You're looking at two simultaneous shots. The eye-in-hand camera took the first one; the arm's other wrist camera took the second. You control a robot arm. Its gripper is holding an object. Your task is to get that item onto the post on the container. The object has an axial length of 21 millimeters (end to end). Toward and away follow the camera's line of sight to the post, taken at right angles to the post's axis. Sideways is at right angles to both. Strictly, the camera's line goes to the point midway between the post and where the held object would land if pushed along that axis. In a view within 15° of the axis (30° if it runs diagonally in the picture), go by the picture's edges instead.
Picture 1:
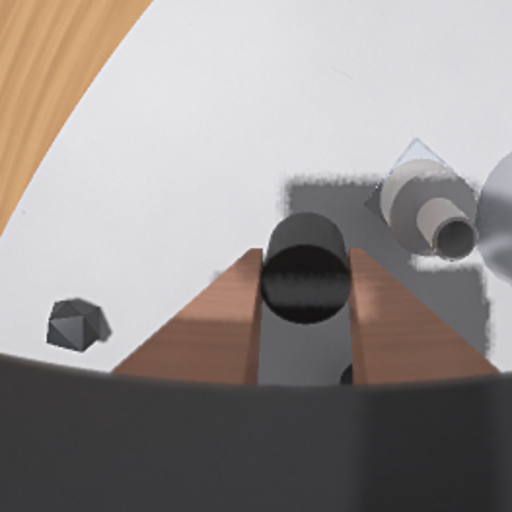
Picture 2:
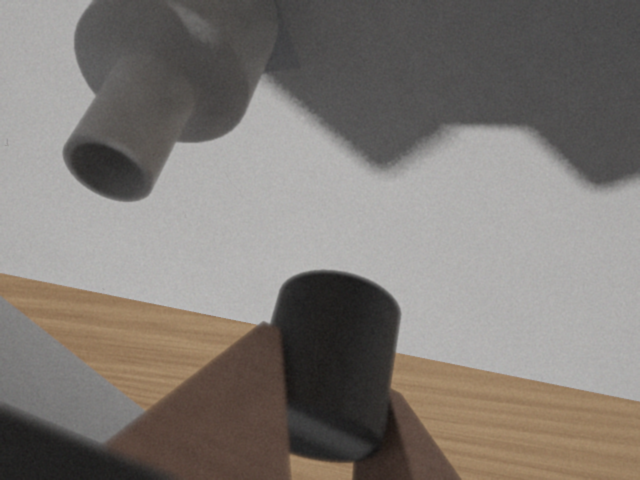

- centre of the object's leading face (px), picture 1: [306, 247]
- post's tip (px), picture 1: [455, 239]
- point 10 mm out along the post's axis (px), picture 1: [468, 254]
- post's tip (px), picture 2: [107, 171]
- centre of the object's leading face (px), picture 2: [339, 305]
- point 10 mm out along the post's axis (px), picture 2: [77, 225]
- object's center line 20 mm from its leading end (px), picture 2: [313, 425]
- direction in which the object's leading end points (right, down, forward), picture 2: [0.20, -0.78, 0.60]
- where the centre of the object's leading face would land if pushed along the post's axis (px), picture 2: [341, 298]
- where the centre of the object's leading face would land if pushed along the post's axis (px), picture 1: [306, 245]
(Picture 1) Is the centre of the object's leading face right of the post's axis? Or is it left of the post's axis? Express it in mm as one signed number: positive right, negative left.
-36.8
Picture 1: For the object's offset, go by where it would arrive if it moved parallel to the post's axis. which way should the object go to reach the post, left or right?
right
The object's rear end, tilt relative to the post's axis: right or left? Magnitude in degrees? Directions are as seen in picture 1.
left, 0.9°
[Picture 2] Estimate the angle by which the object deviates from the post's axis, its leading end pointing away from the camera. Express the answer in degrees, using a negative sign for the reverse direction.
-0.2
